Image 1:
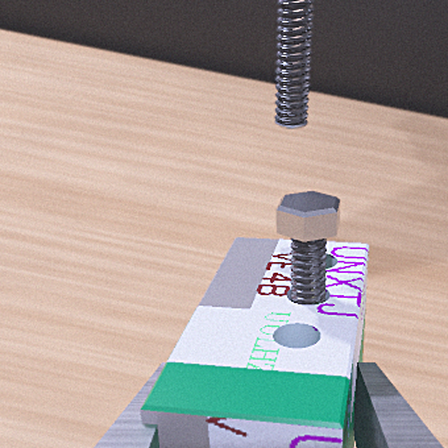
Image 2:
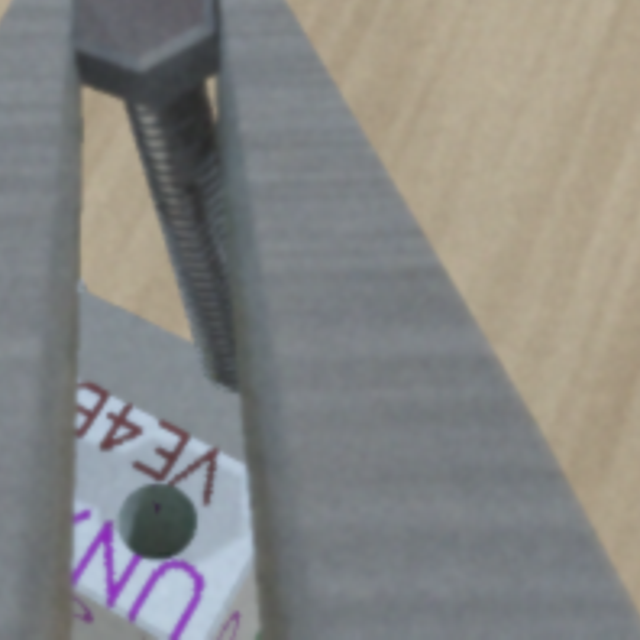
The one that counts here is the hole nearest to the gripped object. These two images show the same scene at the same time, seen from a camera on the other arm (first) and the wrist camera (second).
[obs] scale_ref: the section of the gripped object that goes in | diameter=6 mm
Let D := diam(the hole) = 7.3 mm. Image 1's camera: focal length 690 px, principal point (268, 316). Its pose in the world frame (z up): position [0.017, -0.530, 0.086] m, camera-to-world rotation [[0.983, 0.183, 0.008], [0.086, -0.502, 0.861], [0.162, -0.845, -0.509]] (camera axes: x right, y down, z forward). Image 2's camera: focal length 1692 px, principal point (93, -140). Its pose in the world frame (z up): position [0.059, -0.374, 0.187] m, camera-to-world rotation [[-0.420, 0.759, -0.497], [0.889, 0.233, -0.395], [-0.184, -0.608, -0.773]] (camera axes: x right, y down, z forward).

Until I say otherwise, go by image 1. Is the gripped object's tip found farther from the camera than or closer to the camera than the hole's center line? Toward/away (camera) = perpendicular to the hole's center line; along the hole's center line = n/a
farther
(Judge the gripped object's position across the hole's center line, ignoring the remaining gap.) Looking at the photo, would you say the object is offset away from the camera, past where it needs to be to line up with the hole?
Yes
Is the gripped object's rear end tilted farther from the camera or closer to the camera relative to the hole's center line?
closer
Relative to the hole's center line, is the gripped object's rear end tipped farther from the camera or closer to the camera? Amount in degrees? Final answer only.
closer, 5°
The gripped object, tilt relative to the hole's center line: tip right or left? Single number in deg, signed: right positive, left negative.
-3
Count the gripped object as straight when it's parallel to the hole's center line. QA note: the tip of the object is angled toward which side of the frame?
Left
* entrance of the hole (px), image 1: (317, 261)
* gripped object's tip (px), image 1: (291, 123)
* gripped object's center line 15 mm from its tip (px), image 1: (294, 33)
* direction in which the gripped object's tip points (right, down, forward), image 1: [-0.02, 0.82, 0.57]
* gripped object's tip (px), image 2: (237, 361)
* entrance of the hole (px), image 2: (157, 521)
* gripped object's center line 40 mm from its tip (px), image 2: (151, 43)
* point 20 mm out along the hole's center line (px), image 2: (138, 404)
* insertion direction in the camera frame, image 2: [0.10, 0.74, 0.67]
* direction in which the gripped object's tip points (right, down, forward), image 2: [0.20, 0.72, 0.67]
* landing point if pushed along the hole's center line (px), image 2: (248, 501)
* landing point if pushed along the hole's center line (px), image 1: (292, 245)
